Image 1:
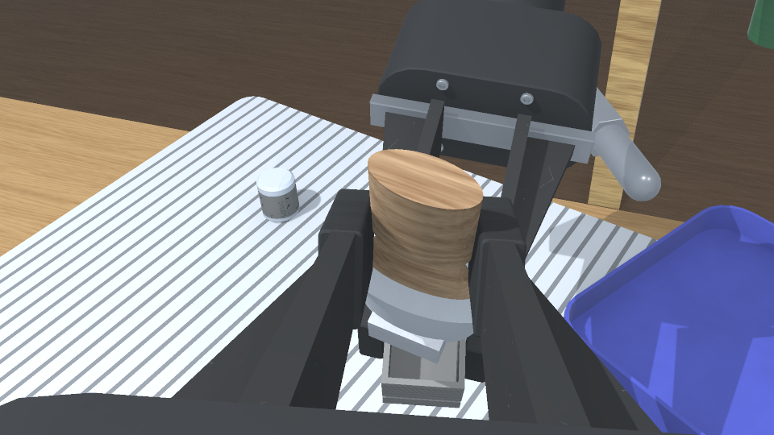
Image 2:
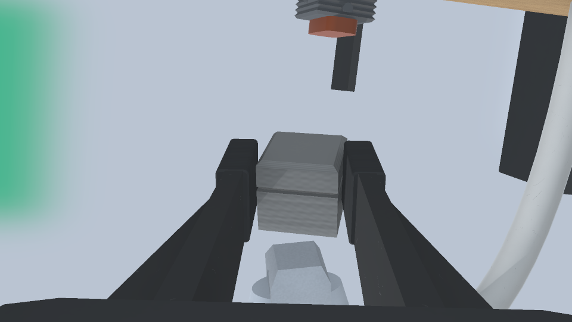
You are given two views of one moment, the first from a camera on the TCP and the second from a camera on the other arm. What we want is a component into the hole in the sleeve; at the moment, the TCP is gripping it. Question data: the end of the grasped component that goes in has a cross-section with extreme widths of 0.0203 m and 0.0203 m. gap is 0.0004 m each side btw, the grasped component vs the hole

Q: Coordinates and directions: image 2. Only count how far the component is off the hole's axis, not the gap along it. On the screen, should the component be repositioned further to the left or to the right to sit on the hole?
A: It should be repositioned further to the right.
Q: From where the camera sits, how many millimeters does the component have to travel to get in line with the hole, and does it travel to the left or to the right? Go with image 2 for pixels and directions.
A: 2.8 mm, to the right
